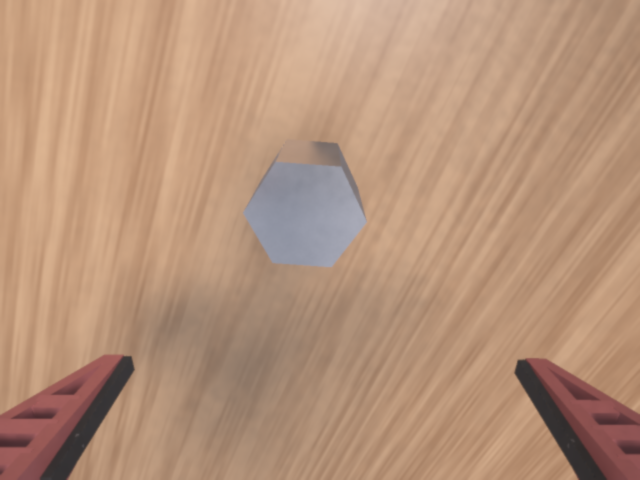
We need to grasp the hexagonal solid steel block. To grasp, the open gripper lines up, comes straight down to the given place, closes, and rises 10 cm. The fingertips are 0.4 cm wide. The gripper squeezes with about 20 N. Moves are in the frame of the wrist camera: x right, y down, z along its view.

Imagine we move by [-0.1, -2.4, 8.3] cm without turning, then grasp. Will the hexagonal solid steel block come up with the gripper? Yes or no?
No
